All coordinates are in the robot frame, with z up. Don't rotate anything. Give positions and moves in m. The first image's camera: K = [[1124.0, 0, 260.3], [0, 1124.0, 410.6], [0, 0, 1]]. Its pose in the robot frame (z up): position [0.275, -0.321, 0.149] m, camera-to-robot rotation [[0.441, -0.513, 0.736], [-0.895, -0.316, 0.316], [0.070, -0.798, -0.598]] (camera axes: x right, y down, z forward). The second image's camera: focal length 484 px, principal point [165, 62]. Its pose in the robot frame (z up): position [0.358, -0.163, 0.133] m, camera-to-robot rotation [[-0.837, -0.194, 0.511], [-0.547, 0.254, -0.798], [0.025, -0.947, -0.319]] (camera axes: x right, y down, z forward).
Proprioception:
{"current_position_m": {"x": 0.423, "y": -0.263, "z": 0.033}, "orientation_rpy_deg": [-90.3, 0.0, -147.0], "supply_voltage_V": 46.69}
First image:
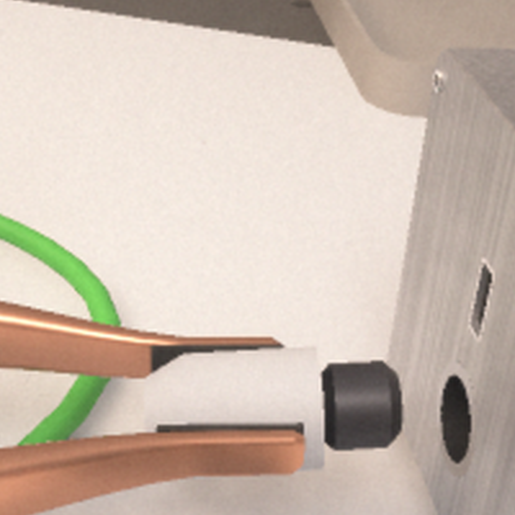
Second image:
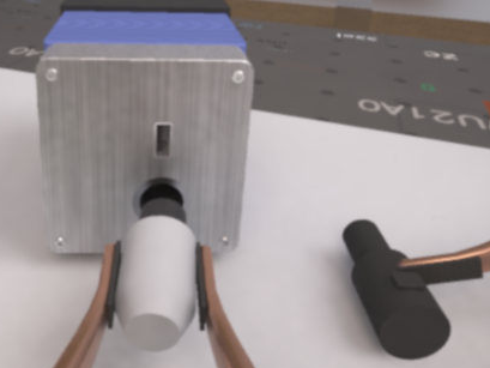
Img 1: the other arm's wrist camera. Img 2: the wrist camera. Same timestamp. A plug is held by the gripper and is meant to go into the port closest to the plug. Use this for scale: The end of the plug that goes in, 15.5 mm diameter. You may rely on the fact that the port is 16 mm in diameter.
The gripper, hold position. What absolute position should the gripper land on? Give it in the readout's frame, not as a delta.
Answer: {"x": 0.423, "y": -0.263, "z": 0.033}
